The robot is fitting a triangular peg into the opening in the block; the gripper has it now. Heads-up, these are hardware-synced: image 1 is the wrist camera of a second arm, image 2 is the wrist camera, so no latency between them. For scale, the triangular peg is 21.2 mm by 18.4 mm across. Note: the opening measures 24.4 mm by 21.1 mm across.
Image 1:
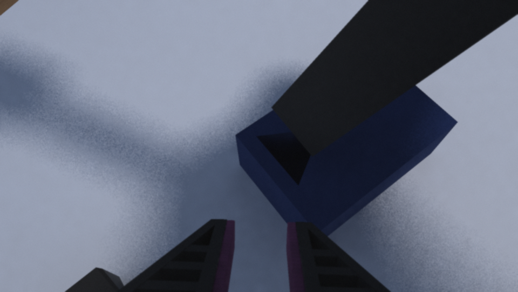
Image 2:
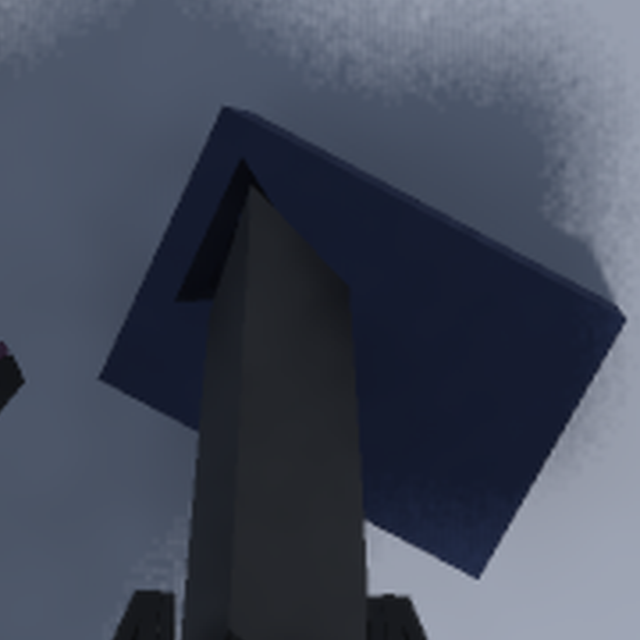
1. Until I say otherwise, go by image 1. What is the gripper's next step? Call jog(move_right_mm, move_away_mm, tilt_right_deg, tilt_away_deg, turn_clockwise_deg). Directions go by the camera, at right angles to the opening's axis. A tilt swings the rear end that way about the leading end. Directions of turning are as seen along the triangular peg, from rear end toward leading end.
jog(-2.1, -4.7, -23, -1, 7)
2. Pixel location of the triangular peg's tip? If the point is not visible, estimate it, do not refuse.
(301,124)
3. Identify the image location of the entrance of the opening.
(291,149)
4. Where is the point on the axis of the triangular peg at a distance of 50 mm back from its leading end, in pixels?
(401,36)
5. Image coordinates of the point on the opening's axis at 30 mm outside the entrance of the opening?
(297,104)
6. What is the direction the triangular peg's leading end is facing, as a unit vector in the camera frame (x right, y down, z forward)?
[-0.37, 0.37, 0.85]
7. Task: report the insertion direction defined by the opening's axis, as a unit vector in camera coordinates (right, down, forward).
[0.02, 0.45, 0.89]
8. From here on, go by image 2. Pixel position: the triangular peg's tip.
(270,260)
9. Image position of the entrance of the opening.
(247,251)
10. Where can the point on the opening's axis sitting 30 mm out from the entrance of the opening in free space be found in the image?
(211,262)
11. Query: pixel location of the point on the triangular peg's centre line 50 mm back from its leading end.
(265,441)
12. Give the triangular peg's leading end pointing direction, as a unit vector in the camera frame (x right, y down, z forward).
[0.01, -0.63, 0.77]
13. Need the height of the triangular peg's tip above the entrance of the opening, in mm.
10.8 mm
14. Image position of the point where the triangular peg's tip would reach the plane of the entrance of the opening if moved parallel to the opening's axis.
(280,256)
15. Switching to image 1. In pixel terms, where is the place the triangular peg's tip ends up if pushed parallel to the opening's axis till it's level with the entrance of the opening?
(299,138)
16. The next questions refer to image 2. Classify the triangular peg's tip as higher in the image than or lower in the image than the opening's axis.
lower
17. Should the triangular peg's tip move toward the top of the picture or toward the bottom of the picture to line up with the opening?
up
